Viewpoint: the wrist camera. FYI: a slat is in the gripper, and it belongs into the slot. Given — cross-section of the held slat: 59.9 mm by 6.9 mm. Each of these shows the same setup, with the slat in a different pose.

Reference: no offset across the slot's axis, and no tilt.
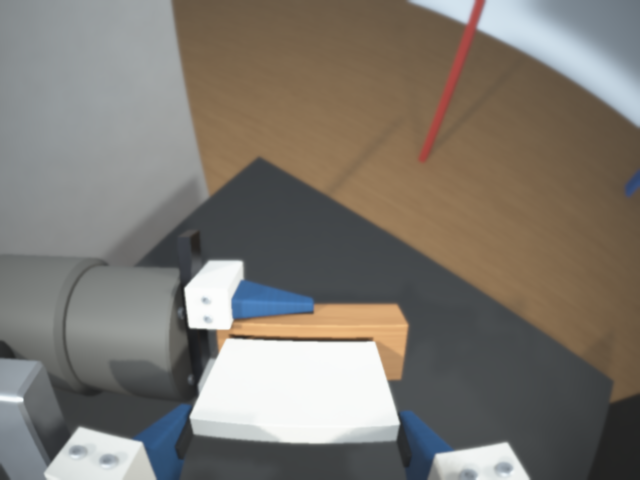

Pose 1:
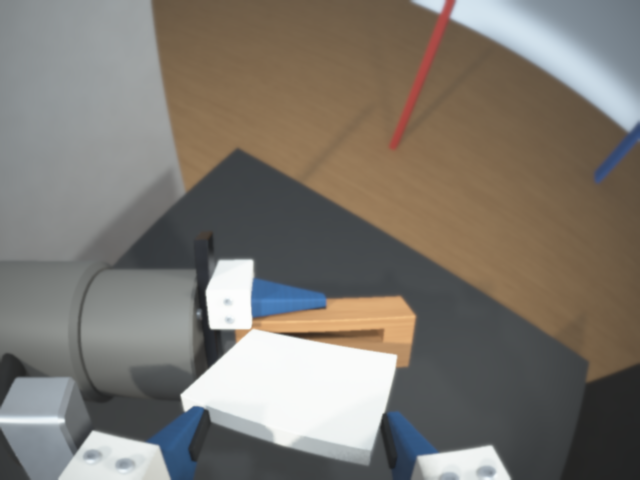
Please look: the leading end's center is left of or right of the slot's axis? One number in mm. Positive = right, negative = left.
0.6

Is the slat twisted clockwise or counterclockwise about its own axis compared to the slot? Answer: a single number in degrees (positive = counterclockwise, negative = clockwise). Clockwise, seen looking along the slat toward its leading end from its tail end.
0

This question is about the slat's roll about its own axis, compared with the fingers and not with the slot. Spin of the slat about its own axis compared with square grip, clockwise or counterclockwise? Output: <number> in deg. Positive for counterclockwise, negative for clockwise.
0

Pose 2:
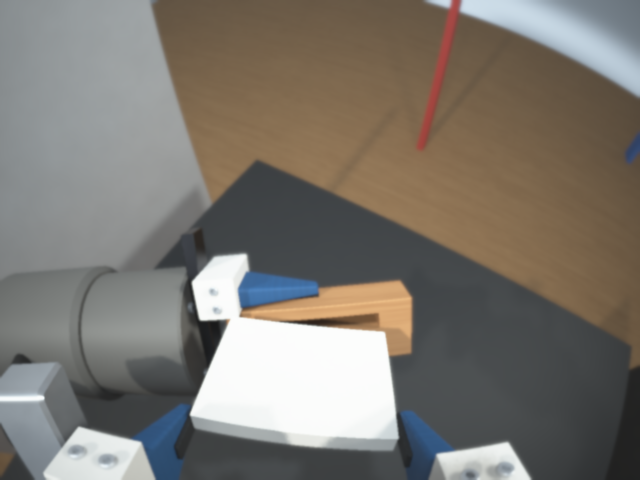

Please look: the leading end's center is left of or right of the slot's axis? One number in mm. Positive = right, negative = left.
-0.6

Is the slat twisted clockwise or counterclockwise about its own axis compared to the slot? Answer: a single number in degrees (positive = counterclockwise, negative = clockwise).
-10

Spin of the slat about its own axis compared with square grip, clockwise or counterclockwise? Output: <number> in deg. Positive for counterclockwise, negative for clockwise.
-3

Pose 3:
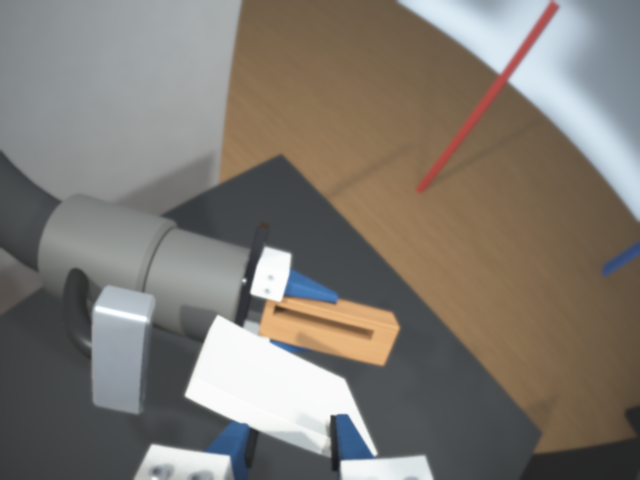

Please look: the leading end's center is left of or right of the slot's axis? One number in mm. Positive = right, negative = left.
-20.6

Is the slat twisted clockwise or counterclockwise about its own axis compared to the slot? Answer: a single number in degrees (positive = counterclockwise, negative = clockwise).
-16

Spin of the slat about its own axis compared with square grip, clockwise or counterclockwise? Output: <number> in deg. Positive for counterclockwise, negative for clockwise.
-31

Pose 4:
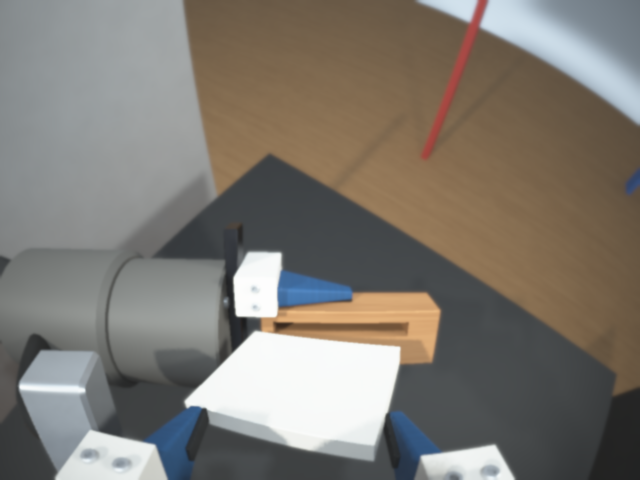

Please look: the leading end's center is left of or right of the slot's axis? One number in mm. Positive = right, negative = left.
-8.1

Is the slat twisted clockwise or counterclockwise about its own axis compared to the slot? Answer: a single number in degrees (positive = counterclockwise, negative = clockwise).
5

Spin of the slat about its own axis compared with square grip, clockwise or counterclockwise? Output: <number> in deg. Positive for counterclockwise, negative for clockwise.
5

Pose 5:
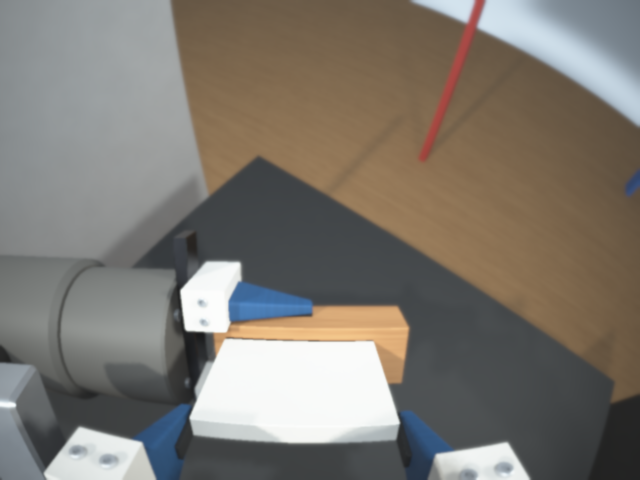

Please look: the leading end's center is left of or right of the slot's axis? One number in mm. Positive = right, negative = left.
0.0

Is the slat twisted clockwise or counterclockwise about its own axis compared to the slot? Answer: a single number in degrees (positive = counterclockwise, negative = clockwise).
0

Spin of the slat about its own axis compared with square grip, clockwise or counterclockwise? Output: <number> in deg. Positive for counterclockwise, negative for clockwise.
0
